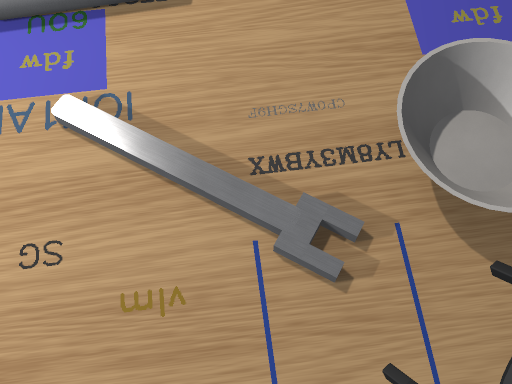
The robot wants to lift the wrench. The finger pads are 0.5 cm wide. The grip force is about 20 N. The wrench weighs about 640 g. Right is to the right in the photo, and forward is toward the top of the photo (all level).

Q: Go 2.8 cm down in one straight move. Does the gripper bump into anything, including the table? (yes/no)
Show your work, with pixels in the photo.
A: Path of the gripper's tip: (443, 317) to (429, 326)
Height above the table: 6.2 cm to 3.4 cm
Nothing is in the way.
Answer: no
